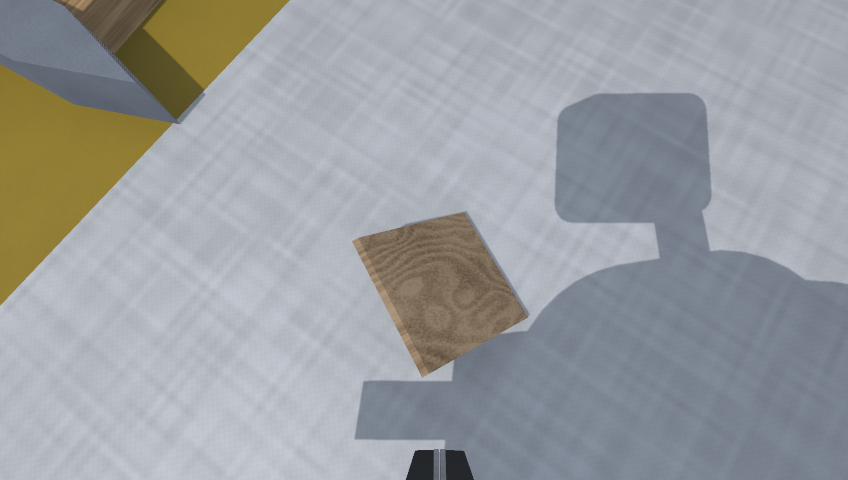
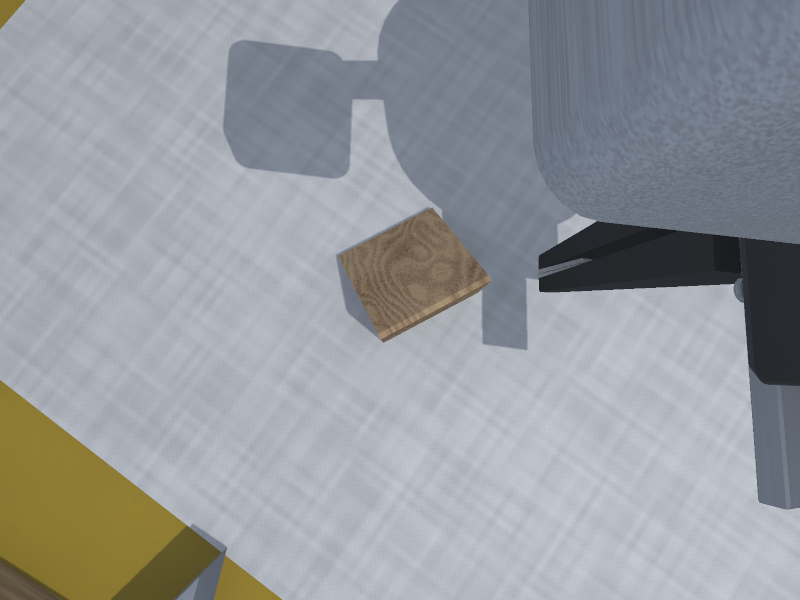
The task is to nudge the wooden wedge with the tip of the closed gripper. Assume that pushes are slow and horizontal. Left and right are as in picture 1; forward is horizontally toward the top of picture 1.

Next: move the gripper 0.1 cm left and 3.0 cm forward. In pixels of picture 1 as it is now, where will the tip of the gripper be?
(434, 344)

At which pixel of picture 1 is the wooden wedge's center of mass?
(431, 293)

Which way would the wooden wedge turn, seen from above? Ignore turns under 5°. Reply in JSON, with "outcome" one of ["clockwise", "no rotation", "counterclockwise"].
{"outcome": "no rotation"}
